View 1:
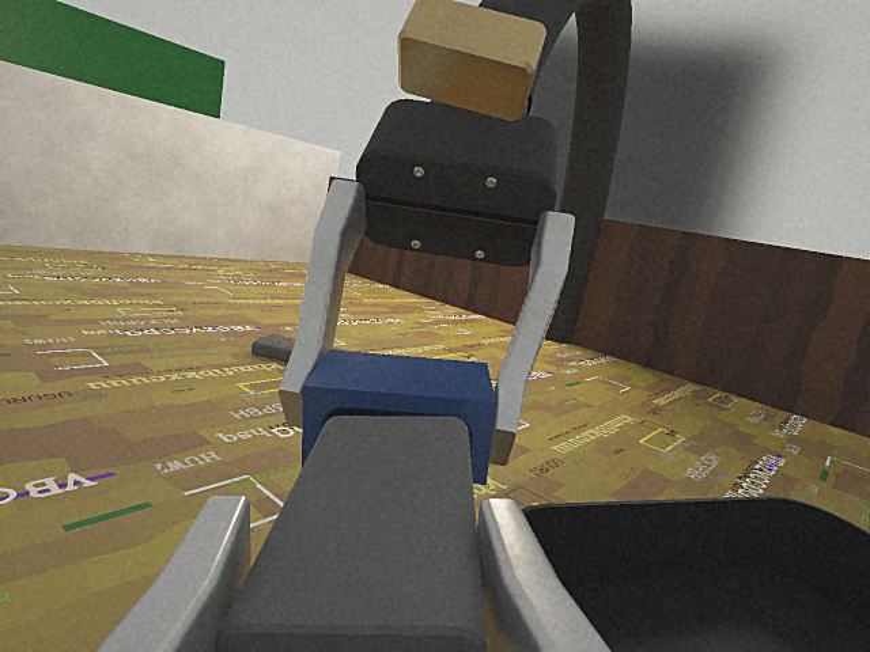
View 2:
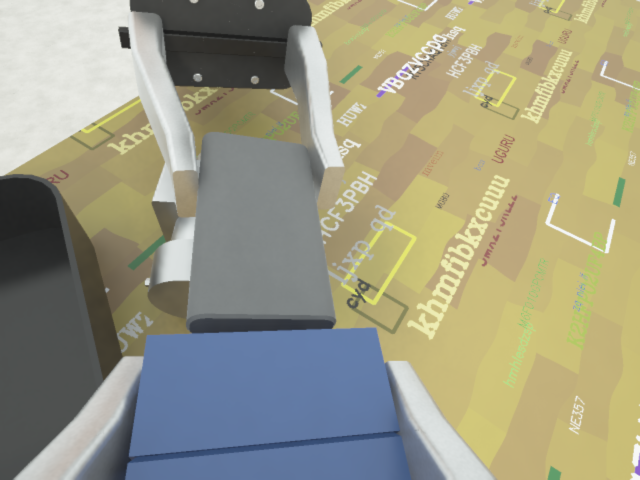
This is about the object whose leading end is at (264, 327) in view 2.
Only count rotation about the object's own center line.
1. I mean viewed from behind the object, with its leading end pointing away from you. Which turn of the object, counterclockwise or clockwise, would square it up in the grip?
clockwise
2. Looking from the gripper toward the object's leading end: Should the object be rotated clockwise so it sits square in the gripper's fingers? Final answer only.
yes
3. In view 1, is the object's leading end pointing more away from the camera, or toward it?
away
